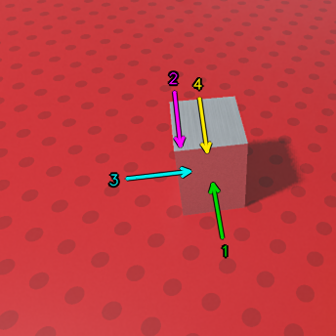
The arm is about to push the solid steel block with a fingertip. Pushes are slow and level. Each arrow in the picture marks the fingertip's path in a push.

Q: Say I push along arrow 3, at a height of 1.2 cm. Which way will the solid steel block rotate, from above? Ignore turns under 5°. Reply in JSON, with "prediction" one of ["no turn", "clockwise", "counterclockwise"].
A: {"prediction": "no turn"}
